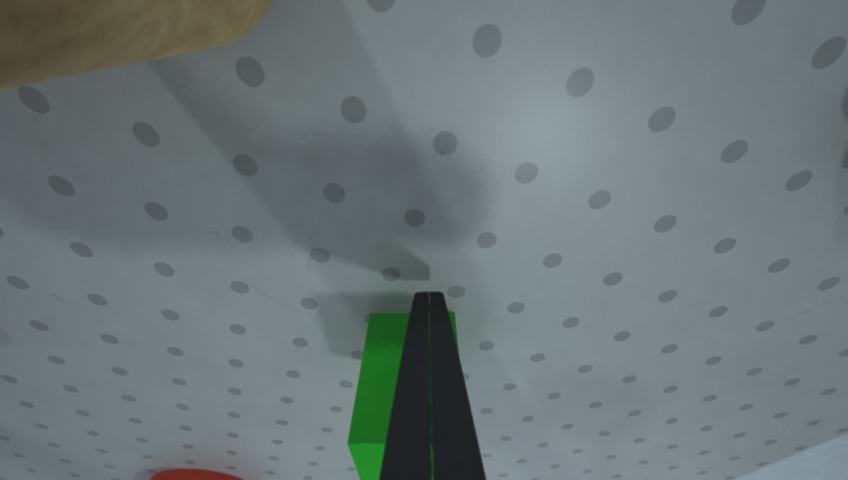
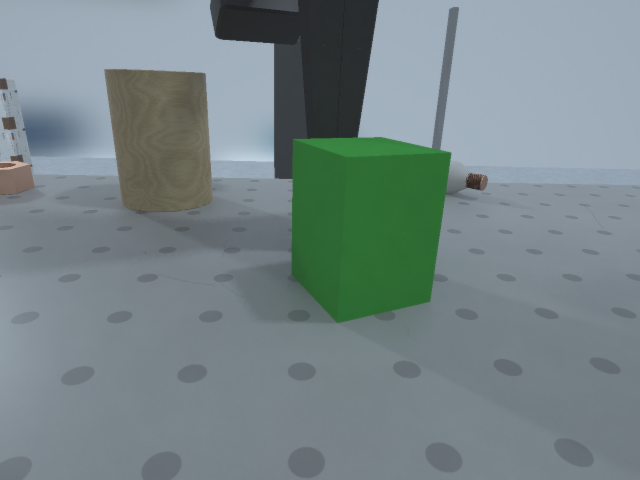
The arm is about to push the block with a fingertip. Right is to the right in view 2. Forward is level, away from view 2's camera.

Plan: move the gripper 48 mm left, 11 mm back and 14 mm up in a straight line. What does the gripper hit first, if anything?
Nothing
